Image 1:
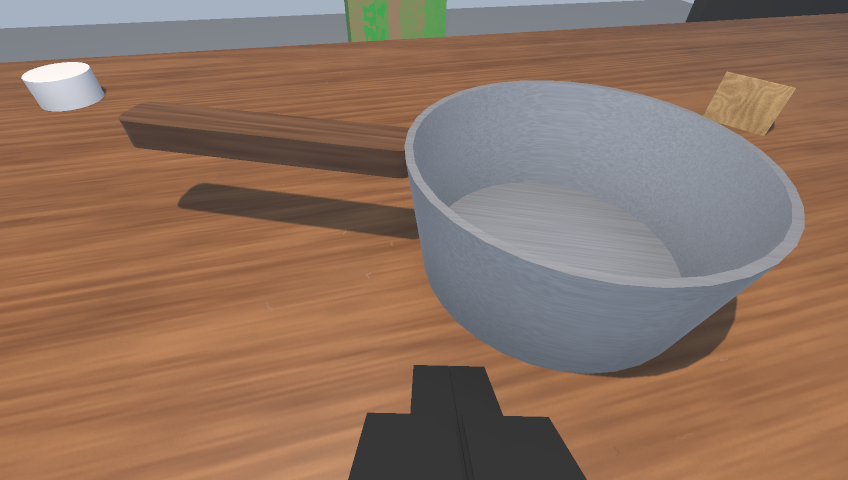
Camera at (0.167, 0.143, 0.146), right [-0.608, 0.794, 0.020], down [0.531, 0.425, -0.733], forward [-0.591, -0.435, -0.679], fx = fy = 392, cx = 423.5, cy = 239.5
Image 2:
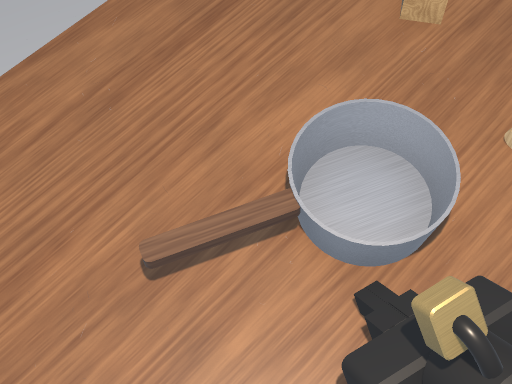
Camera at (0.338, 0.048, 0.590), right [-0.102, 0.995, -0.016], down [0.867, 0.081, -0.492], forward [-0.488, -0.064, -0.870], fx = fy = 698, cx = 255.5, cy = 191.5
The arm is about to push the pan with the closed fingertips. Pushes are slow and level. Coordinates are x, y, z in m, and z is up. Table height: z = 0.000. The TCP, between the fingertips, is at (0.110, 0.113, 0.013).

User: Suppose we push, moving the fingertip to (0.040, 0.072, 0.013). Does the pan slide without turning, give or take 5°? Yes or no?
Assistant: No

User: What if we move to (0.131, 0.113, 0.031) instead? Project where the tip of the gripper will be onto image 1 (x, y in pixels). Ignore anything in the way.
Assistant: (408, 422)

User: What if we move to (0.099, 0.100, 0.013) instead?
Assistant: (435, 352)
